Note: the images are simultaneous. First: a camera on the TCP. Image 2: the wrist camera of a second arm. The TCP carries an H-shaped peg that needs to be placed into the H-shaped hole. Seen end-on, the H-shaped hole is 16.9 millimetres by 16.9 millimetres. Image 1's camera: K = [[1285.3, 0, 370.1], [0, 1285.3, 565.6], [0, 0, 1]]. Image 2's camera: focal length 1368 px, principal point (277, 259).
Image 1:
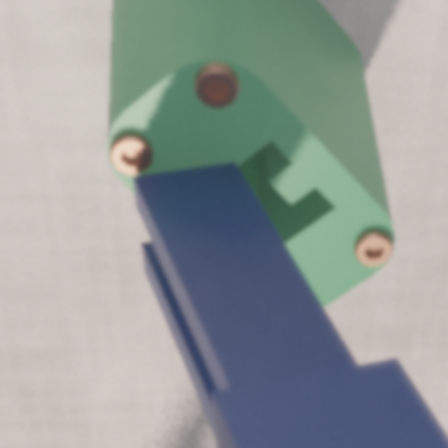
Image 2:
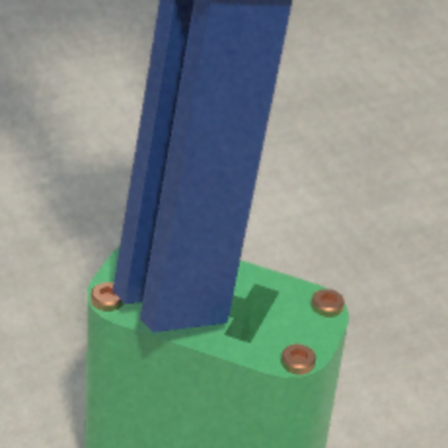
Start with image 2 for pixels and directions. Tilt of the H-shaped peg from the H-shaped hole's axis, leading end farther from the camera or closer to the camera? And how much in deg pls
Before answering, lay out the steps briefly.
If it were straight, the H-shaped peg would be seen about 48° from end-on
It's seen about 63° from end-on
Its tail end leans 63 - 48 = 15° farther from the camera, so its leading end points closer to the camera
=> Closer, 15 degrees
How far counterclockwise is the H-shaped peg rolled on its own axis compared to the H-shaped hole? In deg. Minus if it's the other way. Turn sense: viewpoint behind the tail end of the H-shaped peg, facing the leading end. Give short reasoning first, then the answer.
Across its leading end, its midline runs from (133, 312) to (204, 304)
Matched to the H-shaped hole, that would run from (154, 324) to (184, 294)
So it's rolled about 39° clockwise
=> -39
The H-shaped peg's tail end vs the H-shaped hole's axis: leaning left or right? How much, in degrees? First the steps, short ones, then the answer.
Leading end at (169, 308)
50 mm back along its center line: (214, 62)
If it were straight, that would be at (183, 91)
The difference has a component of 26.8 px right
At about 5.75 px/mm, that's 26.8 / 5.75 = 4.7 mm
Its tail end leans asin(4.7 / 50) = 5° that way, so its leading end points left
=> Right, 5 degrees
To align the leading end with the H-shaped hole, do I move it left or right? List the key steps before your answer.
Leading end at (169, 308), H-shaped hole at (226, 304)
Gap along the axis ≈ 3.2 mm
Pushed straight in, it lands at (168, 321)
Its miss has a component of 55.7 px left
Scale that way ≈ 5.09 px/mm
Offset = 55.7 / 5.09 = 10.9 mm
=> Right
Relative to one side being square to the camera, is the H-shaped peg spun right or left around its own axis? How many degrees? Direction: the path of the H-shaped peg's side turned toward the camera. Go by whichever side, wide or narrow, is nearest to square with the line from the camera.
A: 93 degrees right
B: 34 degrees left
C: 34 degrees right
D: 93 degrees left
C
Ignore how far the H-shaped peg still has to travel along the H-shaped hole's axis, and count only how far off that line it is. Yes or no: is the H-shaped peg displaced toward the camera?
Yes
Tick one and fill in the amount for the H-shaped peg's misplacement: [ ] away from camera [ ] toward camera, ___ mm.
Toward camera, 6.3 mm
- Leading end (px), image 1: (188, 216)
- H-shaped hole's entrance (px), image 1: (265, 203)
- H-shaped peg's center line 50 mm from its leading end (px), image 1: (271, 380)
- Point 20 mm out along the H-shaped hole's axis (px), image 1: (272, 282)
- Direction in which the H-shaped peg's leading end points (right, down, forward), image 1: [-0.33, -0.63, 0.70]
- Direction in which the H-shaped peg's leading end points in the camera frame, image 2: [-0.19, 0.89, 0.40]
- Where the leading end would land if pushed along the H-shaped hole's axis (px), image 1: (187, 204)
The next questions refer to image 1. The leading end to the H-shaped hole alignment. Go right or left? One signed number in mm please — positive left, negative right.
-12.6
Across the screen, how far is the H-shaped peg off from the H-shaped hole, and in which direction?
12.6 mm to the left
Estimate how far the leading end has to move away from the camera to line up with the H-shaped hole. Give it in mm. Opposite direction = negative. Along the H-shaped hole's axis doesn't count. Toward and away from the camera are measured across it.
+0.4
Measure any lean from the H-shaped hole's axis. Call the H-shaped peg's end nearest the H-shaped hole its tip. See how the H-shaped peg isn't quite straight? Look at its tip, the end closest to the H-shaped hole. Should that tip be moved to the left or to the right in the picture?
Right
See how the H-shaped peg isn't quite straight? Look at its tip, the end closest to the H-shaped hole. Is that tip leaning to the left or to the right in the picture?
Left
